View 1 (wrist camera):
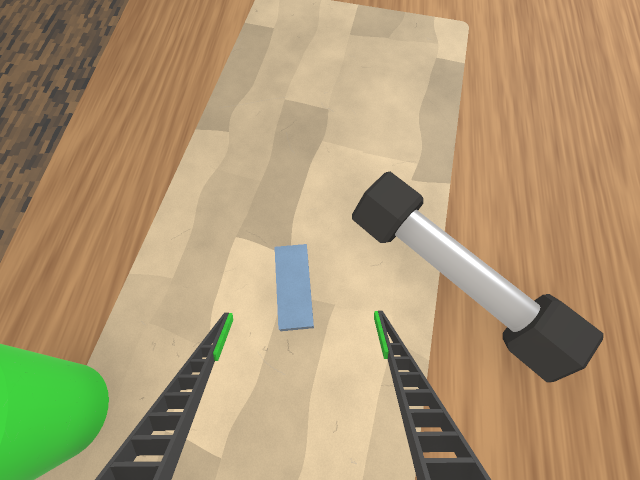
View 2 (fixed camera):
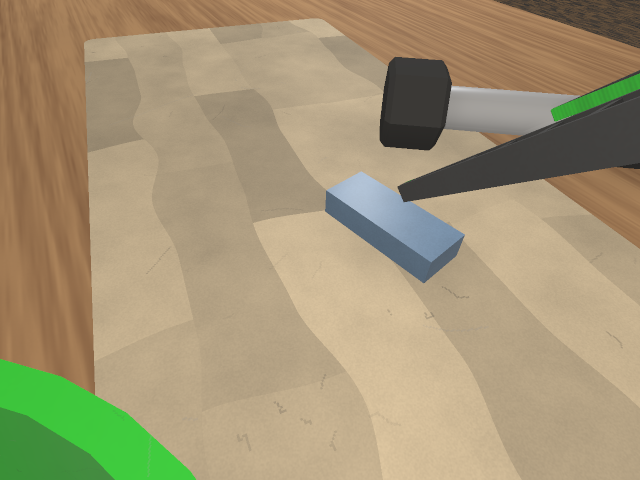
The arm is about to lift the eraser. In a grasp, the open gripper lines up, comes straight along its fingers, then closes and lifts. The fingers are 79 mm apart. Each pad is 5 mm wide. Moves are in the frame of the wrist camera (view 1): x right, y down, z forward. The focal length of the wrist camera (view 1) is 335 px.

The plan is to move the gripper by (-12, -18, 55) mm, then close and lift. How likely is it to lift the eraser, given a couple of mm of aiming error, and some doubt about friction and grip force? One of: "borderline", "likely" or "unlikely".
borderline
